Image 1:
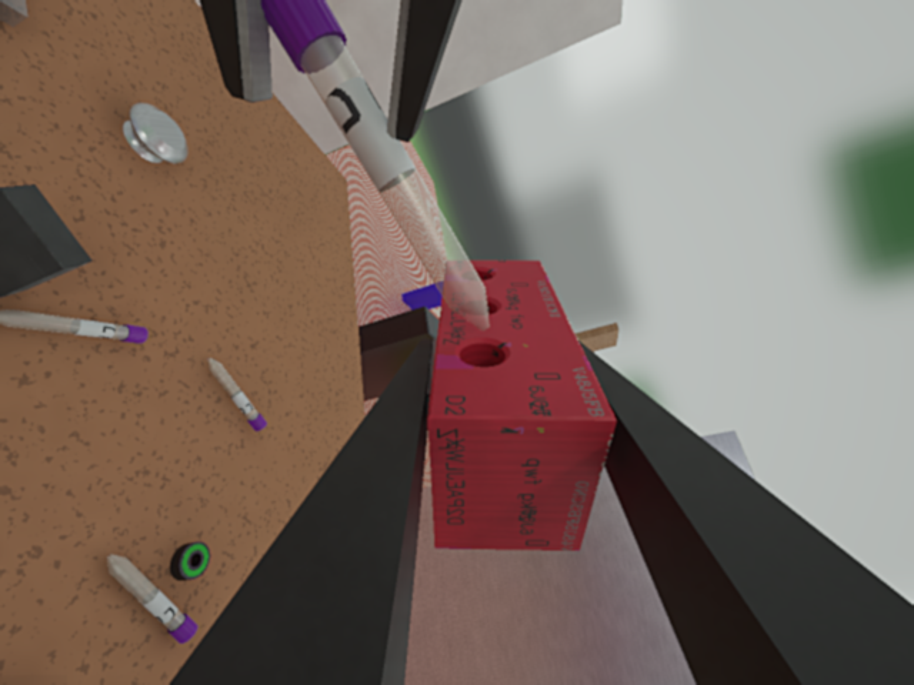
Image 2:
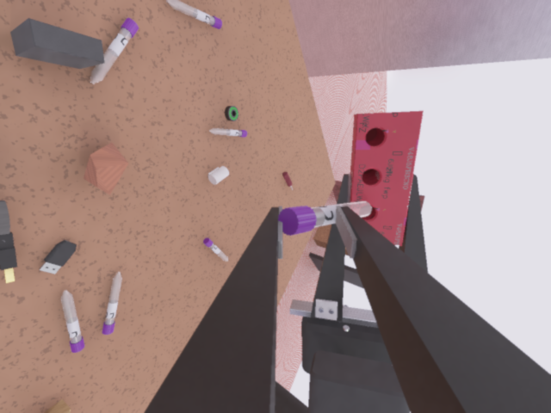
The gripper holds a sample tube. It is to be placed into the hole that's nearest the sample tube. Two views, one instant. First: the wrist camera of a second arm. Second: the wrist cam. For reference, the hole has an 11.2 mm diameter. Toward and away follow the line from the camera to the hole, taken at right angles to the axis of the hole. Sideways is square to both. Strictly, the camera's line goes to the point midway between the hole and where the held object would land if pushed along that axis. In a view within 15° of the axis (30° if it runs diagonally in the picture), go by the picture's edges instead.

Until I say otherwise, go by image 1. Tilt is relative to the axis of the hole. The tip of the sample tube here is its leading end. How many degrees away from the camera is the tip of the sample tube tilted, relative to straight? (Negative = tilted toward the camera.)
-12°
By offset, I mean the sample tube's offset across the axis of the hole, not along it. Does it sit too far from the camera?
Yes.
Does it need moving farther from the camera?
No.
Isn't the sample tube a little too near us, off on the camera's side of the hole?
No
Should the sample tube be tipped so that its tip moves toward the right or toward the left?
Its tip should move toward the left.
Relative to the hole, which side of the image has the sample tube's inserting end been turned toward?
Right
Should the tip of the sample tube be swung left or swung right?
It should be swung left.
